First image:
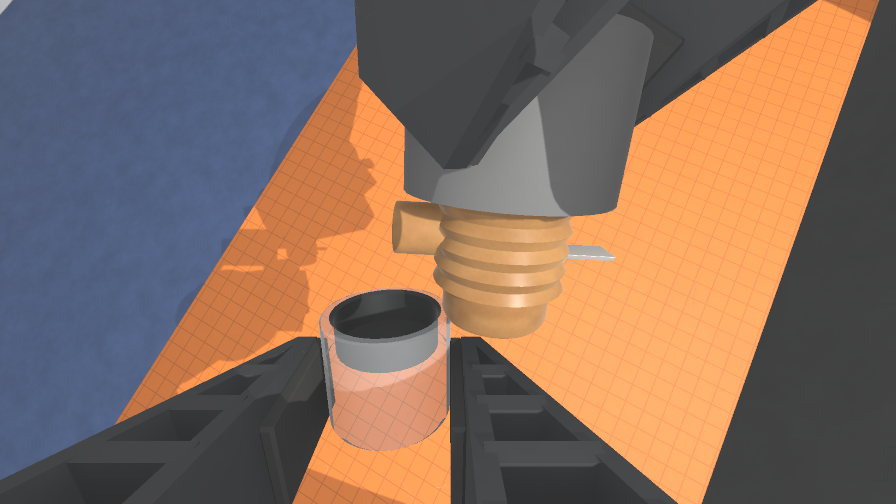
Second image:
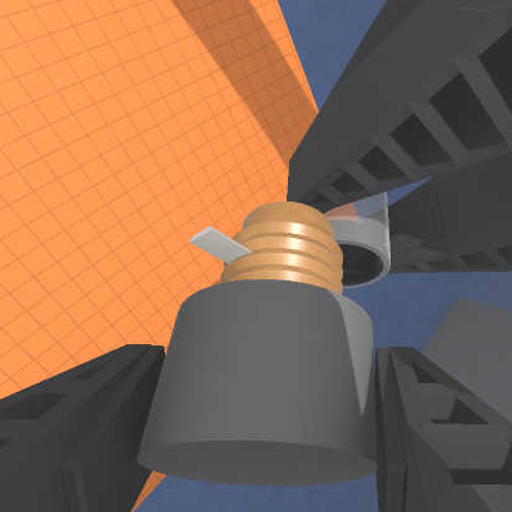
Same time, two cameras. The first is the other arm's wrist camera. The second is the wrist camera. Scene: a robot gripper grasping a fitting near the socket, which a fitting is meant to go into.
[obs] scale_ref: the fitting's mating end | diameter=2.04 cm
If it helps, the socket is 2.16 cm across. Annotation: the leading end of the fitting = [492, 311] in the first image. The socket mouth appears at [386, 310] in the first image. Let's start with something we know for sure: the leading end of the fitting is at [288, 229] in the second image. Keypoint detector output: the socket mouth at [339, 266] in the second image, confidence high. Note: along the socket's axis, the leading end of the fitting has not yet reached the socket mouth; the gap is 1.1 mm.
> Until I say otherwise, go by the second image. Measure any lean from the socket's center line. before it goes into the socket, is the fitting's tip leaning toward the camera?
no

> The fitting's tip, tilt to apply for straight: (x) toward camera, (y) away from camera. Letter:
x

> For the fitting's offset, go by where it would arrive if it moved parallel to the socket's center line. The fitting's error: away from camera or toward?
Toward the camera.

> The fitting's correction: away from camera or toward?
Away from the camera.

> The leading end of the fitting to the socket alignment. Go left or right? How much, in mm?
Right, 12.8 mm

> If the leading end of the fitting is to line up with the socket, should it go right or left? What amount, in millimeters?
Right, 12.8 mm

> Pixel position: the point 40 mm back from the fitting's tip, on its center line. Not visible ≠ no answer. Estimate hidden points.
[266, 420]

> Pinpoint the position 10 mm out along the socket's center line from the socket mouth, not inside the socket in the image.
[338, 302]

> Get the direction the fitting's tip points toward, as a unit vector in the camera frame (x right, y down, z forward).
[0.00, -0.77, 0.64]

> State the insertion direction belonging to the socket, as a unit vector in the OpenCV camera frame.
[0.01, -0.81, 0.58]

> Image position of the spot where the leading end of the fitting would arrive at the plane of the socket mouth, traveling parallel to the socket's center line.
[289, 225]

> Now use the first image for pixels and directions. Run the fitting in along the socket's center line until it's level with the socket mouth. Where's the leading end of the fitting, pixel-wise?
[492, 316]

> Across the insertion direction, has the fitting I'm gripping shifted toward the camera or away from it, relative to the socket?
It has shifted toward the camera.
